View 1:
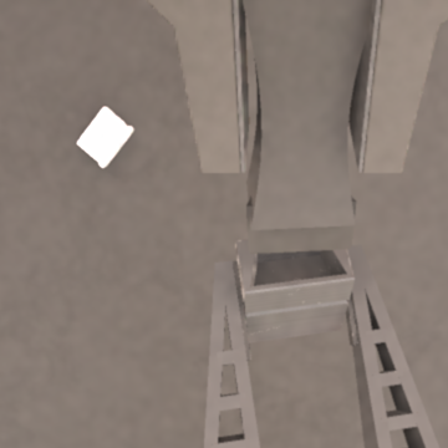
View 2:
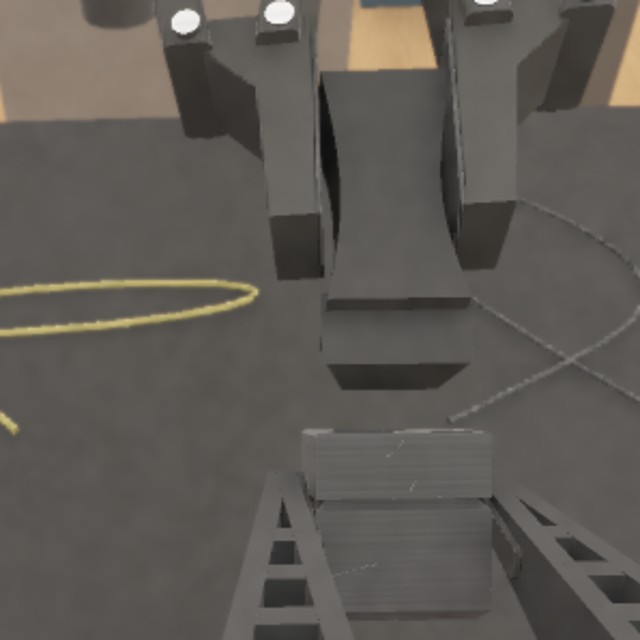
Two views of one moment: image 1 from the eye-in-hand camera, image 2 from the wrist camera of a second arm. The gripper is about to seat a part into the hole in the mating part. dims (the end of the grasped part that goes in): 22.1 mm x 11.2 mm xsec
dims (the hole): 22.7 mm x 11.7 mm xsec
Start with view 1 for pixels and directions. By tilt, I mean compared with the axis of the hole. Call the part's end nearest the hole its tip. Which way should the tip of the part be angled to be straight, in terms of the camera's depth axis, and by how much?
Away from the camera, 20°
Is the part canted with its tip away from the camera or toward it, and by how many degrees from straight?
Tip toward the camera, 20°
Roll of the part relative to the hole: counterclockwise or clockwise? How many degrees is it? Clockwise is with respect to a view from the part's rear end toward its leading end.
clockwise, 5°
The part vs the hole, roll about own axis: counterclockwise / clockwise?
clockwise
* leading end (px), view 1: (297, 237)
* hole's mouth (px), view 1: (294, 259)
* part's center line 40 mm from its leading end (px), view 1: (302, 36)
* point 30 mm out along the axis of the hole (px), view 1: (303, 167)
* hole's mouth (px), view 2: (392, 431)
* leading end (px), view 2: (393, 377)
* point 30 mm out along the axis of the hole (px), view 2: (392, 232)
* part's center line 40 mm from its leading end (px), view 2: (381, 151)
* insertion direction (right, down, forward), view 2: [0.01, 1.00, 0.04]
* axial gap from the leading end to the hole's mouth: 8.2 mm
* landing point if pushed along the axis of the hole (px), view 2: (393, 431)
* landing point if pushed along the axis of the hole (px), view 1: (295, 258)
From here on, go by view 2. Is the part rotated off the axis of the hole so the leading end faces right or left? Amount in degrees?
right, 3°
